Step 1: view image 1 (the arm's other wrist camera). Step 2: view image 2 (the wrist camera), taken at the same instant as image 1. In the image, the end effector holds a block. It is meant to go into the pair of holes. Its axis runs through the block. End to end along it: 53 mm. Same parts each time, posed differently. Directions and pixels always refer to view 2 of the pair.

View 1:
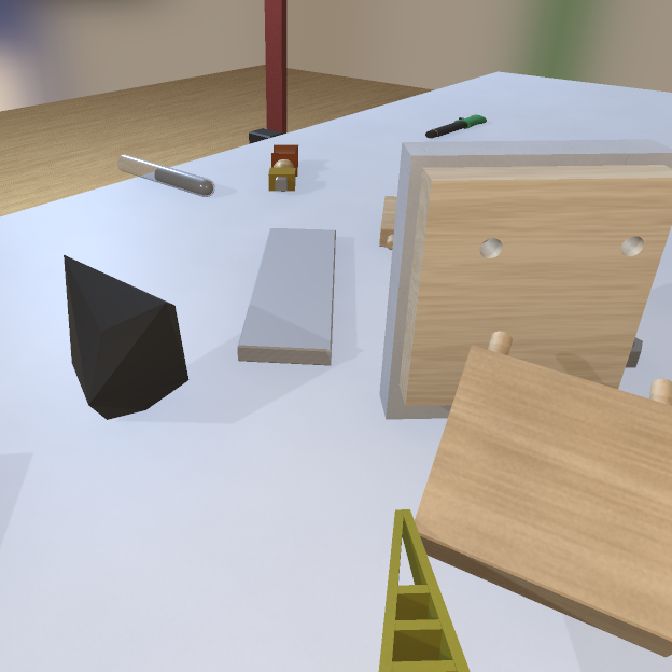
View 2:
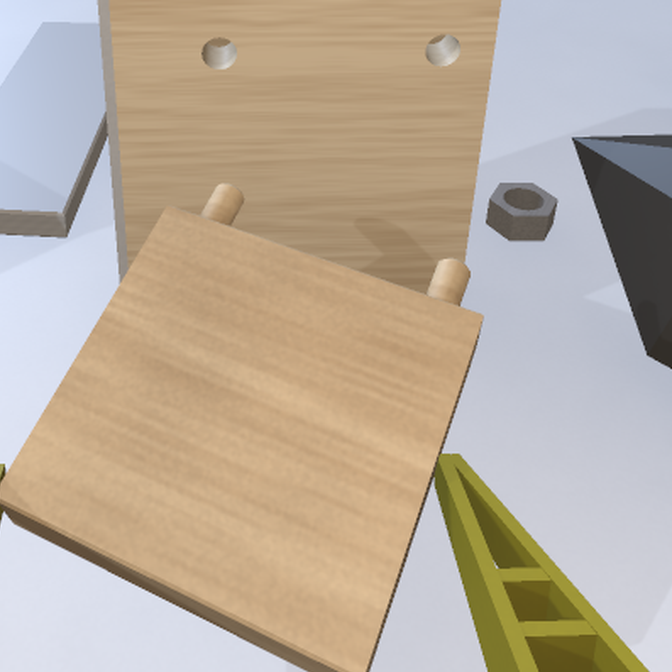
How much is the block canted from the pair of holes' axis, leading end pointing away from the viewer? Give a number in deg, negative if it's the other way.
-16.2
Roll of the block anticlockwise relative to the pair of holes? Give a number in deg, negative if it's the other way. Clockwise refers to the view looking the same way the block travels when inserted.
0.0
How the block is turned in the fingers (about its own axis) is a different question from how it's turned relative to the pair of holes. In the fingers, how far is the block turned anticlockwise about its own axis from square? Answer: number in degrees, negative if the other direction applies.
+5.5

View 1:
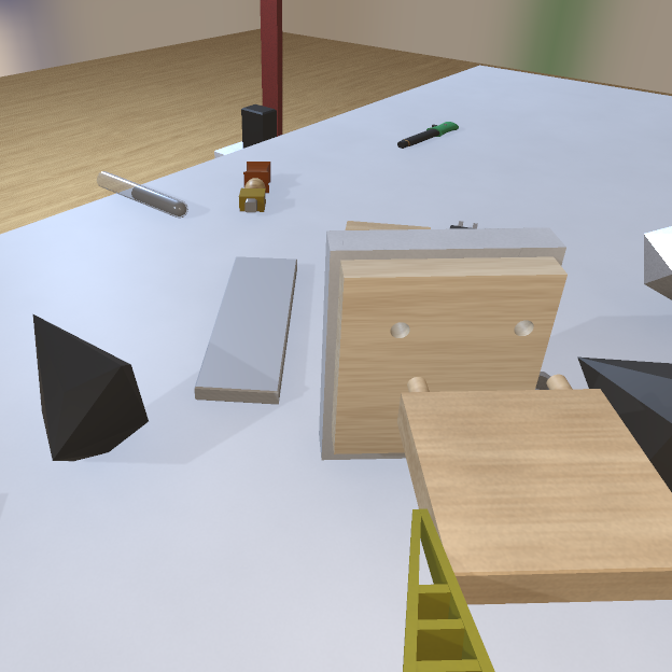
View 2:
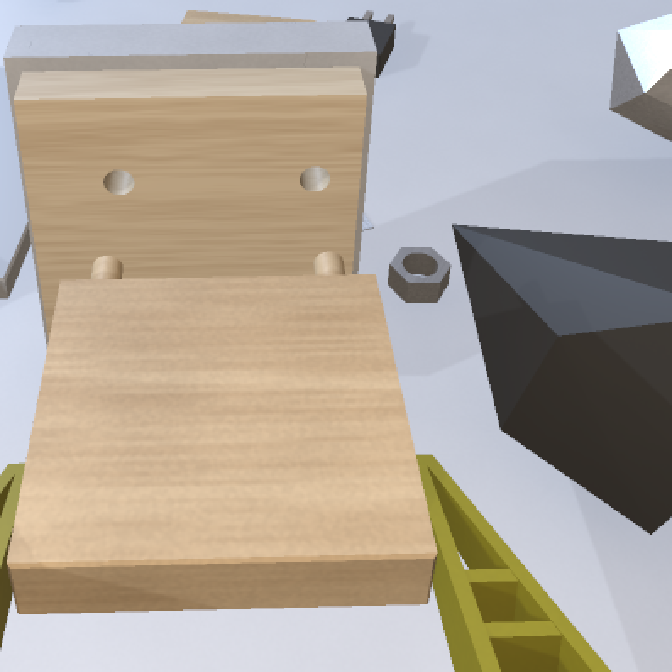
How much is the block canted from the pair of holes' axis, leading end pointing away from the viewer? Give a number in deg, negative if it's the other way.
0.0
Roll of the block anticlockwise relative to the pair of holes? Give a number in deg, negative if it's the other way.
0.0
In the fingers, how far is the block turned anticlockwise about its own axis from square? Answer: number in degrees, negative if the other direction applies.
0.0

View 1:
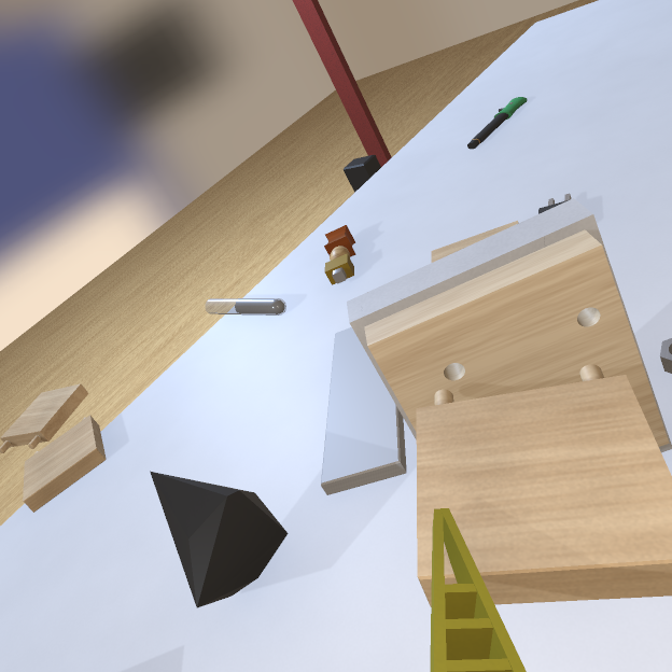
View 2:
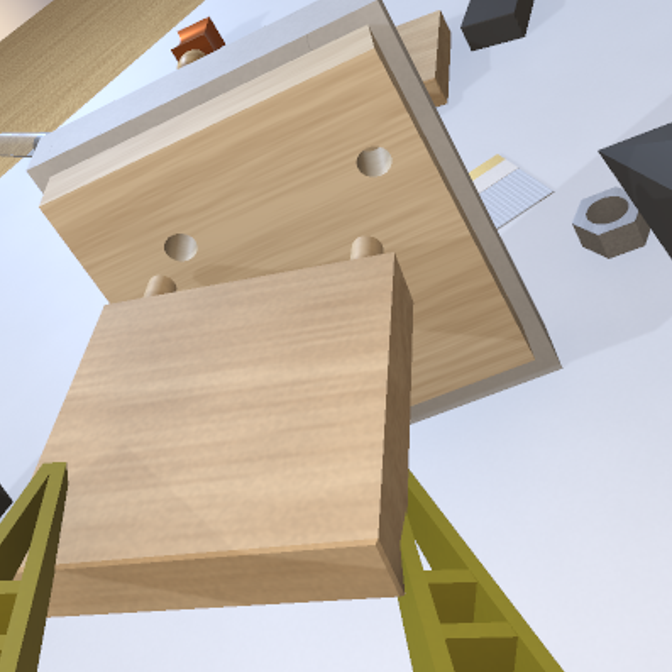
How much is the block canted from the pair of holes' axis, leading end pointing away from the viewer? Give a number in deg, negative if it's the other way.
-5.0
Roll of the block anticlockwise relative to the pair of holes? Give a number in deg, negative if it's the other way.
-7.5
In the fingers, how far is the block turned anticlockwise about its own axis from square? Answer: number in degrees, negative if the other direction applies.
+21.4

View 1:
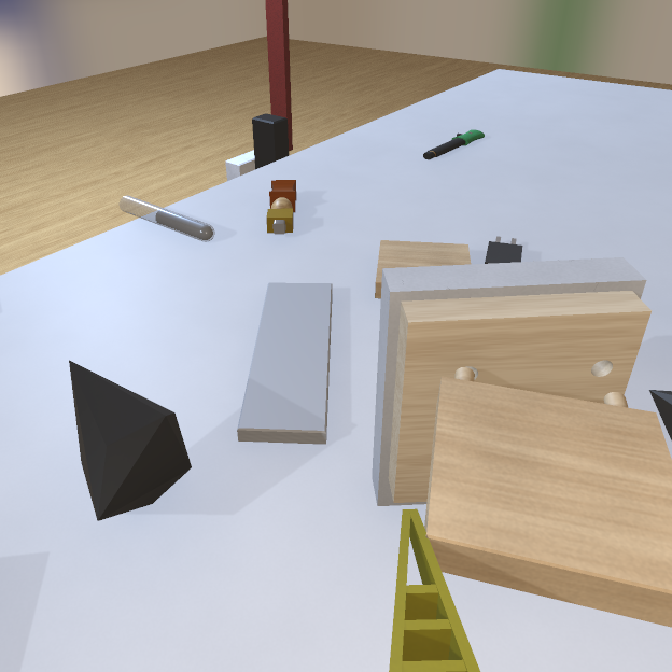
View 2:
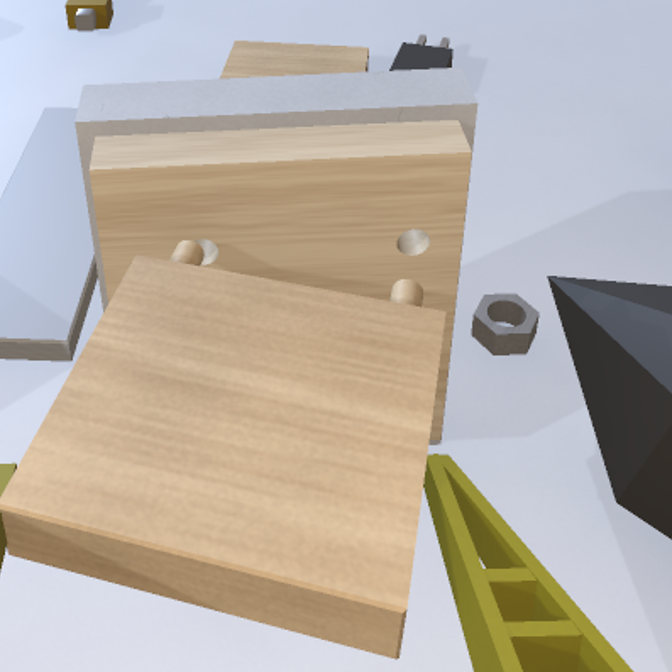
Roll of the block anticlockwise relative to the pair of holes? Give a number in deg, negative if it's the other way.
-2.1
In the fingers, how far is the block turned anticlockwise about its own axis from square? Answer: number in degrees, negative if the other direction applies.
+0.1
